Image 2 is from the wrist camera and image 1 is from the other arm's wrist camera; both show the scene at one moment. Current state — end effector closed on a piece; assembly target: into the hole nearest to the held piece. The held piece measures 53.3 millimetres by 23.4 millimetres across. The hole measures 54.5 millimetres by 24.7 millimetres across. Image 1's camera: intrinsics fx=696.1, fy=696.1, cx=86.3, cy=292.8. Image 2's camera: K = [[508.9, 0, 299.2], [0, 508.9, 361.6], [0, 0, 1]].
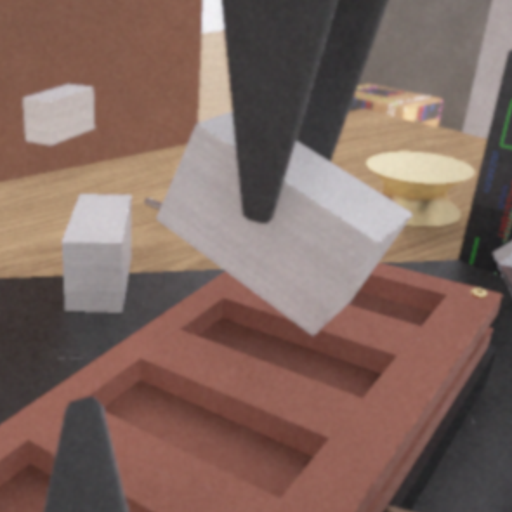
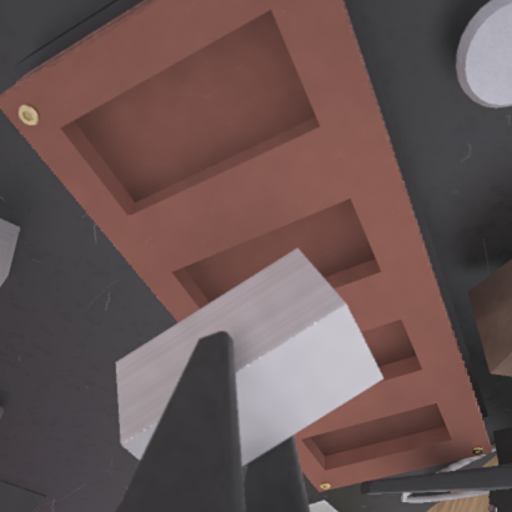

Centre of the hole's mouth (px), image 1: (284, 341)
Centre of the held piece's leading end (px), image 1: (251, 260)
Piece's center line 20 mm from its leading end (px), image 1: (284, 203)
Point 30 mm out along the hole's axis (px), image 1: (296, 245)
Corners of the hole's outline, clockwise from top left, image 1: (179, 329), (223, 297), (397, 355), (362, 398)
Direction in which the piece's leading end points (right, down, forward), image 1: [-0.27, 0.72, 0.64]
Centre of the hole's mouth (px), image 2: (276, 272)
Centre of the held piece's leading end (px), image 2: (230, 337)
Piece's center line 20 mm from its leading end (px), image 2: (248, 380)
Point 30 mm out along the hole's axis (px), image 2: (270, 344)
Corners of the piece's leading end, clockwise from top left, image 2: (115, 362), (297, 247), (333, 315), (170, 417)
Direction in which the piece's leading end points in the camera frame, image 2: [-0.32, -0.54, 0.78]
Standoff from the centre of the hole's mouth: 22 mm
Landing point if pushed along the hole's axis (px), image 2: (238, 286)
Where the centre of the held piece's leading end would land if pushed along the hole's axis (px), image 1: (245, 328)

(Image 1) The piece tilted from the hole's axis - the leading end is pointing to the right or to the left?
Left

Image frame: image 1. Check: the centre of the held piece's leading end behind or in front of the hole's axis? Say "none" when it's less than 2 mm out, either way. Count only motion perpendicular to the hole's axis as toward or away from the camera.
Behind

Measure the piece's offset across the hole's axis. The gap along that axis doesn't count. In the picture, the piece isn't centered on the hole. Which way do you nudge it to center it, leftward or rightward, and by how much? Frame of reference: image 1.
Rightward, 11 mm

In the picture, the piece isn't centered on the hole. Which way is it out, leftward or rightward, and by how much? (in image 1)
Leftward, 11 mm

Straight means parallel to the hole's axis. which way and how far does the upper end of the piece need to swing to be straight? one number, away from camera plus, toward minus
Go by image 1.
+8°

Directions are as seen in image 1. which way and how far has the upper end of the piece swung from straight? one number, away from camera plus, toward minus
-8°

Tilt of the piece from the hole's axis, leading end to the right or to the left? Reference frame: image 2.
Left

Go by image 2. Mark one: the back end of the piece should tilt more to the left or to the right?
left
